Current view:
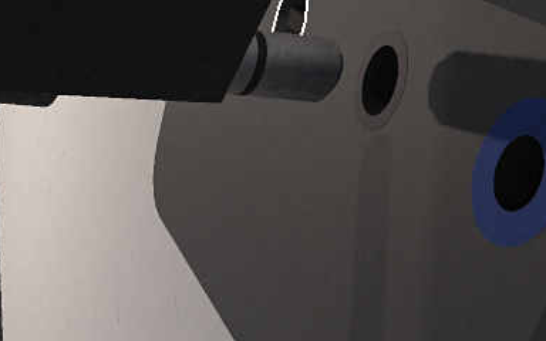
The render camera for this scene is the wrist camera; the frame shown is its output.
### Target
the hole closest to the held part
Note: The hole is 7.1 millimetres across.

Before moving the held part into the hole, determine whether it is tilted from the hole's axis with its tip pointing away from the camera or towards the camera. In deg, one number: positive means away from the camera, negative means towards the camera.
8
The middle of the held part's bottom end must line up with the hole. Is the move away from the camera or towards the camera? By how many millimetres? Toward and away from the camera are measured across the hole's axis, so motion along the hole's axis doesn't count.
Away, 0.5 mm
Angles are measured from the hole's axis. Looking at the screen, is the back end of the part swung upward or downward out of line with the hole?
upward
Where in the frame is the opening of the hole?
[379, 80]
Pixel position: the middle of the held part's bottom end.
[329, 71]
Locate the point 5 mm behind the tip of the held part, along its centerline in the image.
[285, 66]
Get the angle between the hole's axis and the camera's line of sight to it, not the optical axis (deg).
63°
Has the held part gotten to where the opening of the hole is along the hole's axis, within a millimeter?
No
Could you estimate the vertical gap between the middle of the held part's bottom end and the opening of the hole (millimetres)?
5.7 mm
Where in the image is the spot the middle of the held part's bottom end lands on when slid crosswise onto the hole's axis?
[325, 77]
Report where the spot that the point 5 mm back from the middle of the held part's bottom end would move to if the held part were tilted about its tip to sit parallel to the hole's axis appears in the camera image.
[281, 68]
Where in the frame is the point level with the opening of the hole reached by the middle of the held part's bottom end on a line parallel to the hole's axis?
[383, 74]
